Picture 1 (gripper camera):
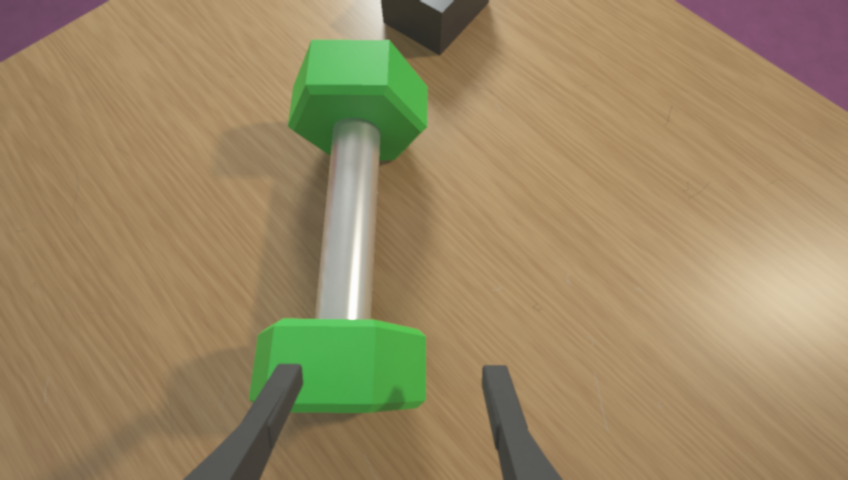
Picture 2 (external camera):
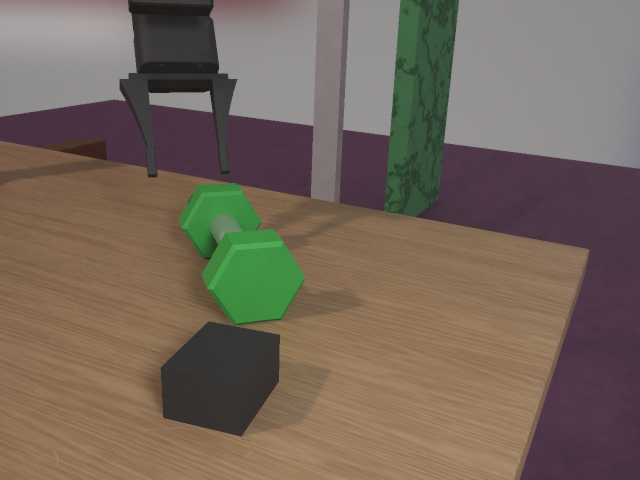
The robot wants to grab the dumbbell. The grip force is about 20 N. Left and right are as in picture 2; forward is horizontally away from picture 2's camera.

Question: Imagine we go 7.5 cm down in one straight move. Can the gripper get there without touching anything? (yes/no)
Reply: no
